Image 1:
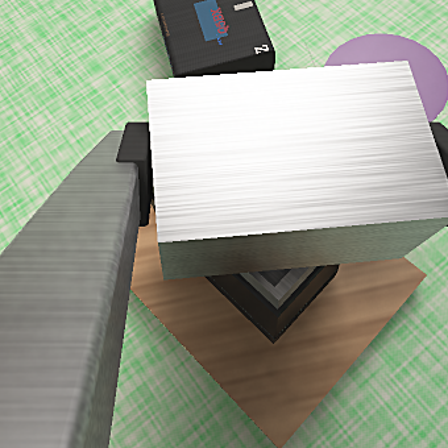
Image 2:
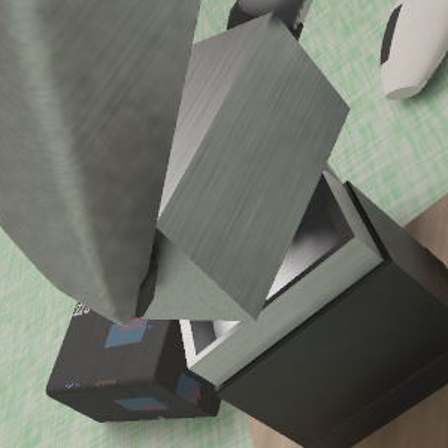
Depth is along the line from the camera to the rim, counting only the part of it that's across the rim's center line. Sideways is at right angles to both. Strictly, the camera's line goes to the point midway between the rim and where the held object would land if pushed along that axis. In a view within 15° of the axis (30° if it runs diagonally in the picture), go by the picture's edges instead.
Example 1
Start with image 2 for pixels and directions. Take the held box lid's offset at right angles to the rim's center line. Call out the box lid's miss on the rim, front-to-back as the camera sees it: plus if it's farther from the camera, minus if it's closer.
-2 mm
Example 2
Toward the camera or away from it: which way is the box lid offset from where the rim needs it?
Toward
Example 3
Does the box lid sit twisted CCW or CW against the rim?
It sits twisted 51.0° CCW.
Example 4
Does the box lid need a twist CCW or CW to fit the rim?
It needs a 51.0° twist CW.
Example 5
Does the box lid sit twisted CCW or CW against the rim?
It sits twisted 51.0° CCW.
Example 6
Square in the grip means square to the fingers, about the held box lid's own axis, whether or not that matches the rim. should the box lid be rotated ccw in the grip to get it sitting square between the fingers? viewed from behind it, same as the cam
no
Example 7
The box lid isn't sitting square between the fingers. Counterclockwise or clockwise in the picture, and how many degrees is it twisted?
Counterclockwise, 5.2°
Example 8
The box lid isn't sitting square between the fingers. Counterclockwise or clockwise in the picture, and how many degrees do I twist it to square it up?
Clockwise, 5.2°
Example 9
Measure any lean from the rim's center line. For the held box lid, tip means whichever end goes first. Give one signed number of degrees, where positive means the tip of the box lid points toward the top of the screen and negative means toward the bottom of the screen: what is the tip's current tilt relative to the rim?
-7.2
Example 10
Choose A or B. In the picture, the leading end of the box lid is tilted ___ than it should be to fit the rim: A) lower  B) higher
A
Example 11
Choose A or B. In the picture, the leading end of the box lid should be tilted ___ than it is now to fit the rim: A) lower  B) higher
B
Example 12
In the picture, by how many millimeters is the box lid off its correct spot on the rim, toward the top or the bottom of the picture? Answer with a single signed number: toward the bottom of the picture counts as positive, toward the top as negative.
-8 mm
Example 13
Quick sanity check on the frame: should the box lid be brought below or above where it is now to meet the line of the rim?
Below
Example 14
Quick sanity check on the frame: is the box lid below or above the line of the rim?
Above
